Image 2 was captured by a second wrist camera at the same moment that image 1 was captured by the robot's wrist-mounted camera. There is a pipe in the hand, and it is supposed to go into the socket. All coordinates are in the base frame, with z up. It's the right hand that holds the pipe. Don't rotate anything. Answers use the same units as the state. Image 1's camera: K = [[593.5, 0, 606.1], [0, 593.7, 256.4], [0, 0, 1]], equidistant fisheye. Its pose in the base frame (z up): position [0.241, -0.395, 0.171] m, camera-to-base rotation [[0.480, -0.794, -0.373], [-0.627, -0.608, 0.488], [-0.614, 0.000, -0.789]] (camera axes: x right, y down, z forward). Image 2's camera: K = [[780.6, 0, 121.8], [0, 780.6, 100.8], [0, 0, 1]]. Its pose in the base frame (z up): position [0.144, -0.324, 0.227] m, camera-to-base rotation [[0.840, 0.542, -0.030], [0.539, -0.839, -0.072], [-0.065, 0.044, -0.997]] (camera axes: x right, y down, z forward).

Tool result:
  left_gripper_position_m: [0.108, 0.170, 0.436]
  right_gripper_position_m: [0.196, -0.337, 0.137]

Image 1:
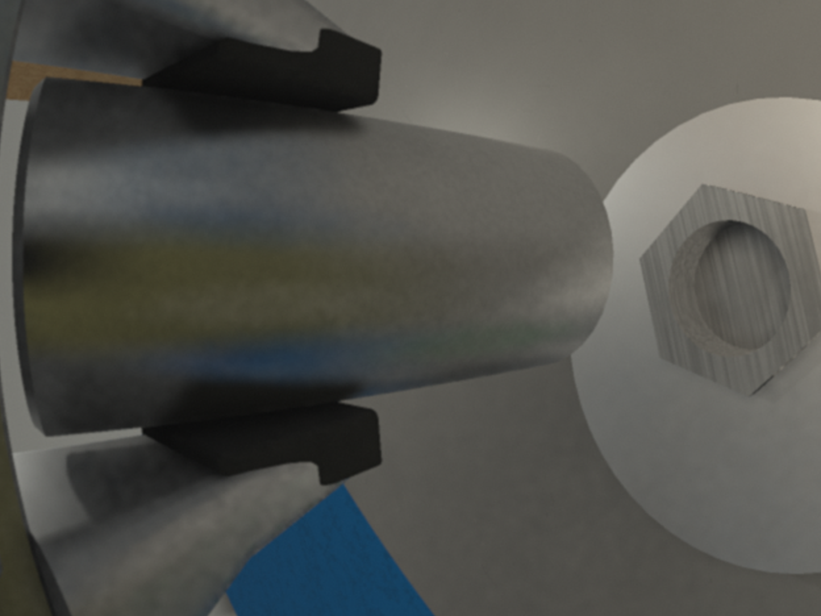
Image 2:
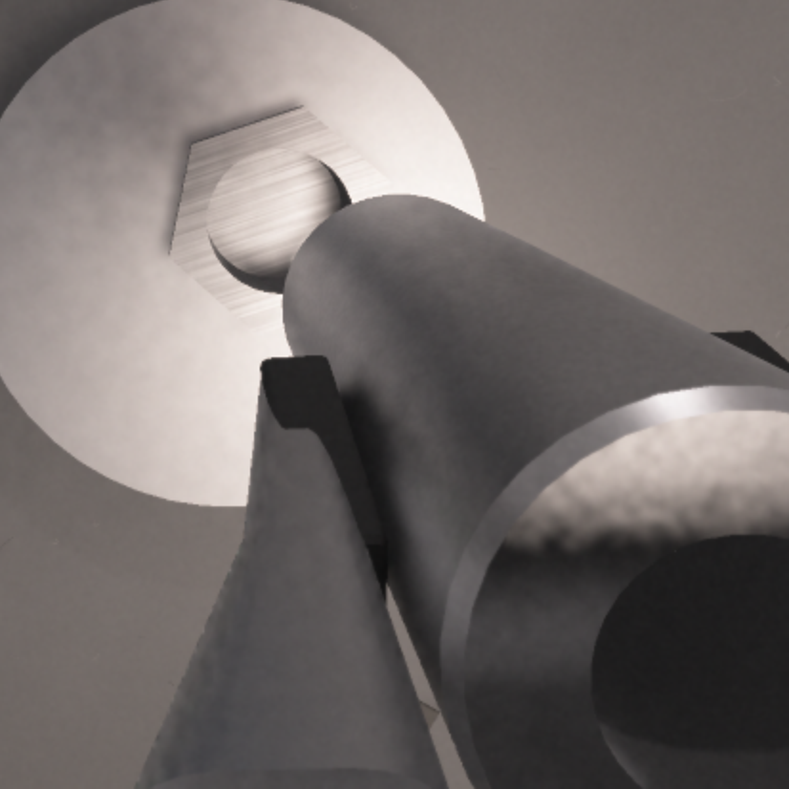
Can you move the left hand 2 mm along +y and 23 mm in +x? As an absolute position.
[0.131, 0.172, 0.436]
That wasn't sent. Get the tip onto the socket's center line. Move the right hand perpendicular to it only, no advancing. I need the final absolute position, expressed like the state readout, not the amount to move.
[0.189, -0.343, 0.137]
